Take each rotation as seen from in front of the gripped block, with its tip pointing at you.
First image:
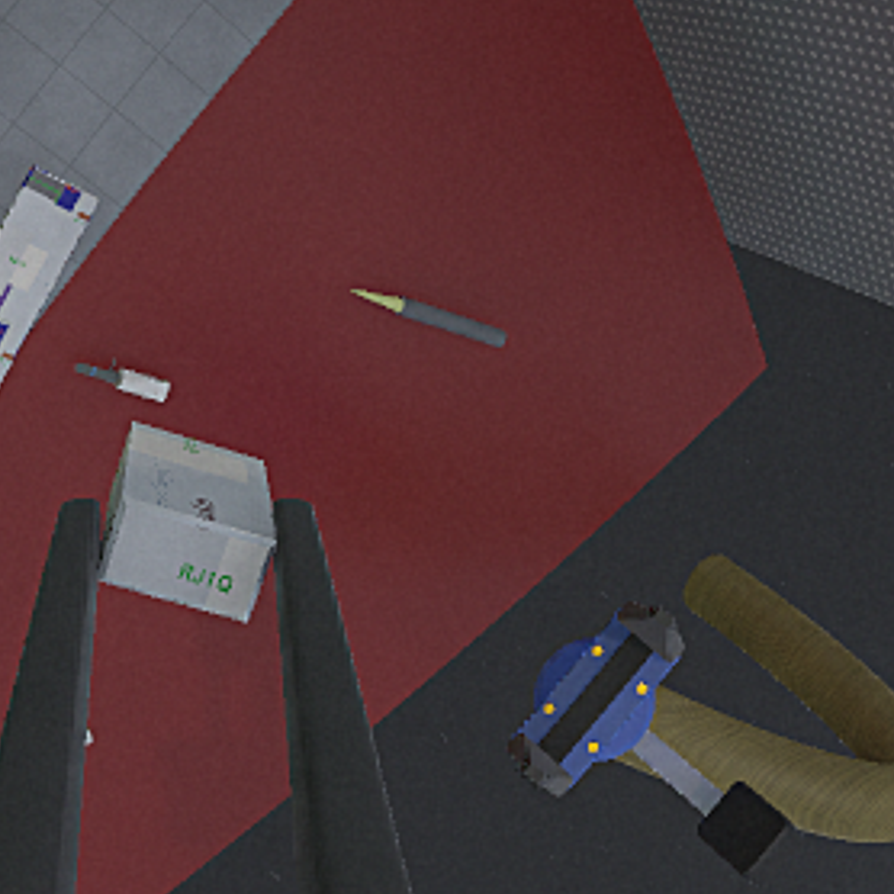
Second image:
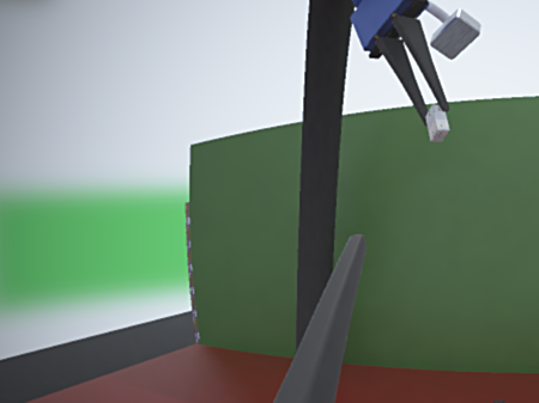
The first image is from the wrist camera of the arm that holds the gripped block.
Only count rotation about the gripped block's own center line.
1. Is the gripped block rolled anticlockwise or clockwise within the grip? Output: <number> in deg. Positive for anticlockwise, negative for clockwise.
18
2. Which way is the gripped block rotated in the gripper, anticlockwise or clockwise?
anticlockwise
